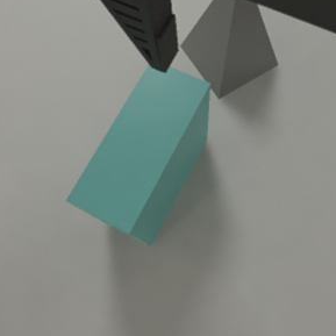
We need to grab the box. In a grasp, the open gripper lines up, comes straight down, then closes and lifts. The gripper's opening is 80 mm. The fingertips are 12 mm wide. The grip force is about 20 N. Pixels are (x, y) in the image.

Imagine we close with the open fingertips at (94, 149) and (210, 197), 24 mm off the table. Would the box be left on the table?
No
